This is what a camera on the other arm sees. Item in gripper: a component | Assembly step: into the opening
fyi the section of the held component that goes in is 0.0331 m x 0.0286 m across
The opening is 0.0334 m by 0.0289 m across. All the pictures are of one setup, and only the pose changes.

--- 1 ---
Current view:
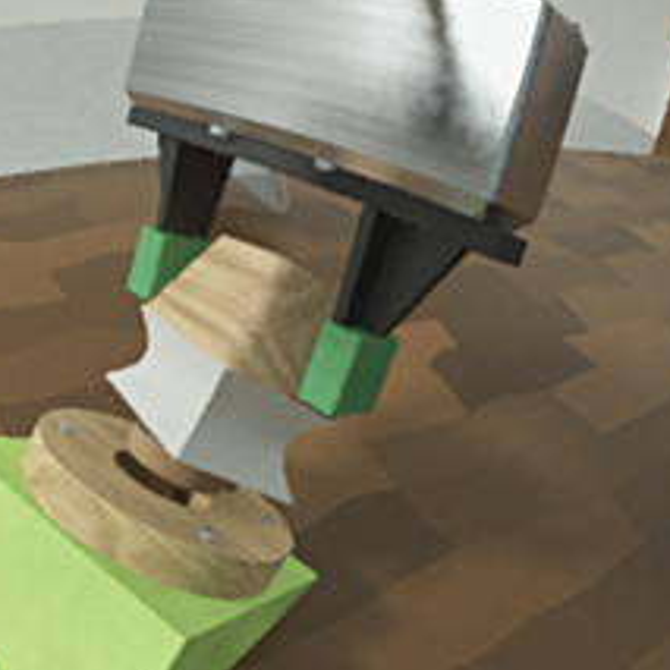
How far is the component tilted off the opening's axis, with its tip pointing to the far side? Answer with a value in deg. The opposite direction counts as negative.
-3

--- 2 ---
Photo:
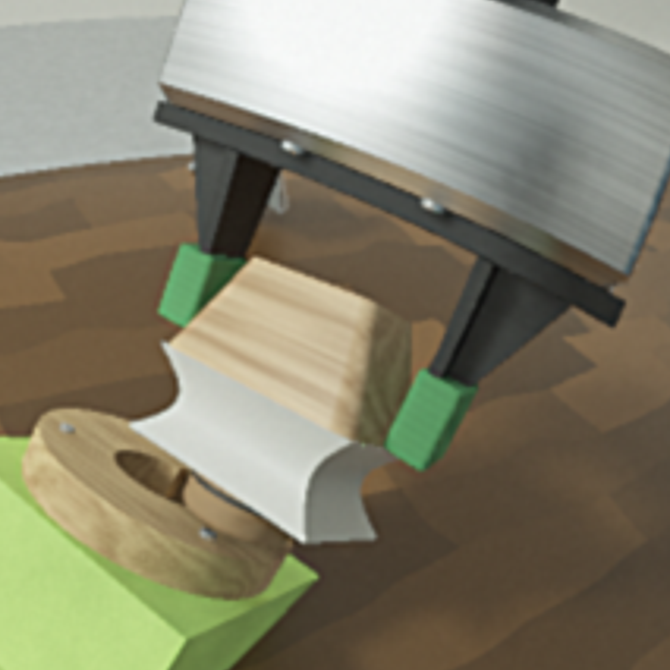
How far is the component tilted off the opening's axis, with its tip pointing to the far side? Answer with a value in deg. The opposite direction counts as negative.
-2

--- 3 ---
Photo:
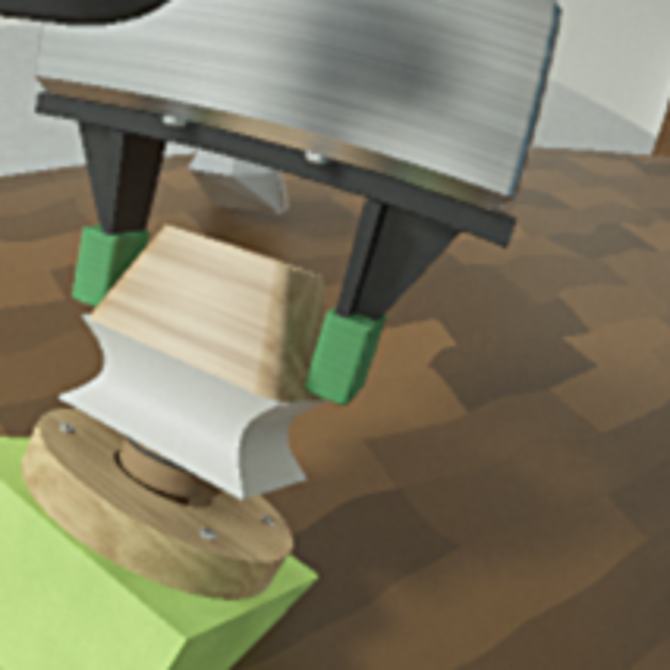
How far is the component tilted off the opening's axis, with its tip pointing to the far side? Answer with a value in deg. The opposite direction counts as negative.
3

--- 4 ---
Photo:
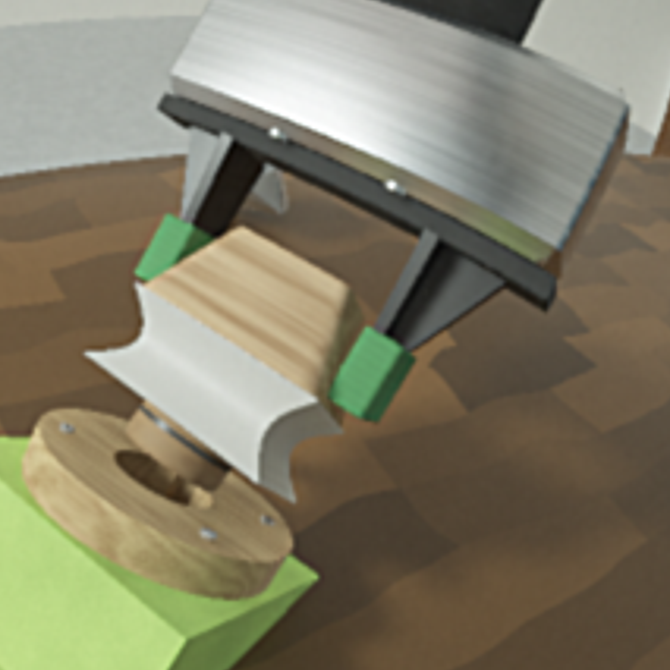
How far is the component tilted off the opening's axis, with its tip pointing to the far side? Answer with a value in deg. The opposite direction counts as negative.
-11

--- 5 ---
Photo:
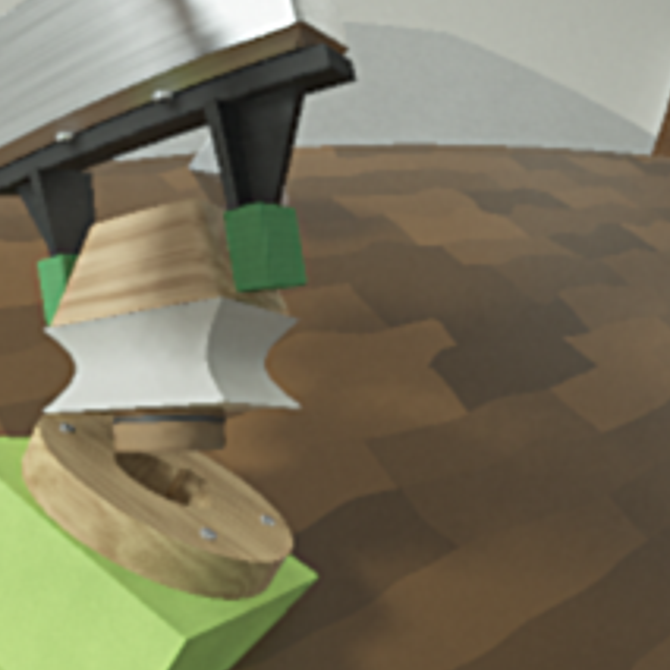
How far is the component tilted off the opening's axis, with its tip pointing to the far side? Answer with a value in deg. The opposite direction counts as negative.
-15

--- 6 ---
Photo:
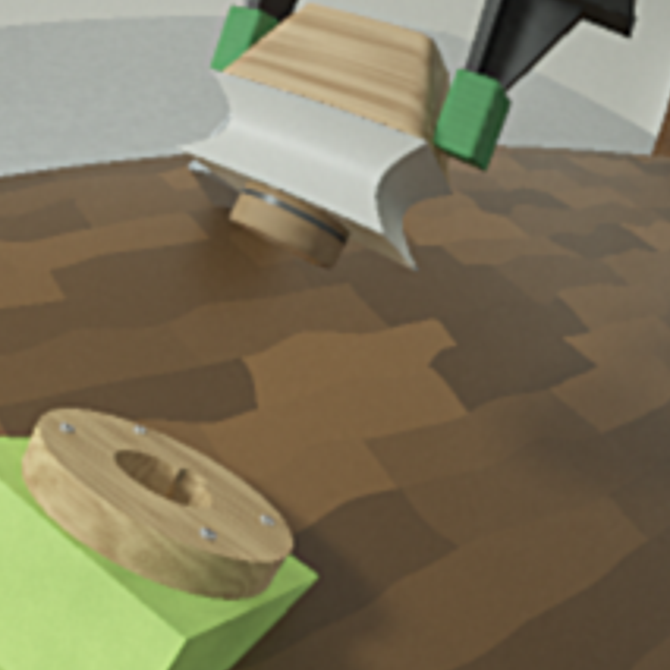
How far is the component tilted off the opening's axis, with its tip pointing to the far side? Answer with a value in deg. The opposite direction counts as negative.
0

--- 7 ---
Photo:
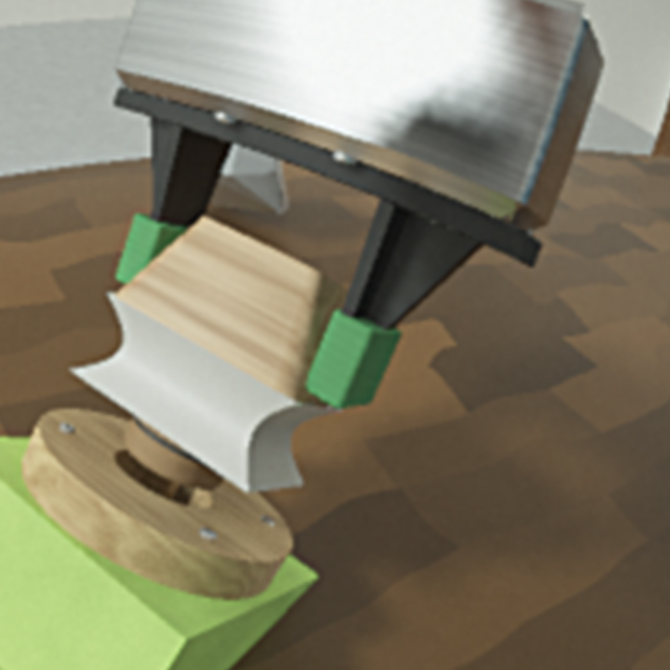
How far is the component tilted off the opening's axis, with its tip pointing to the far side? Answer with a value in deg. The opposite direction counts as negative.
0
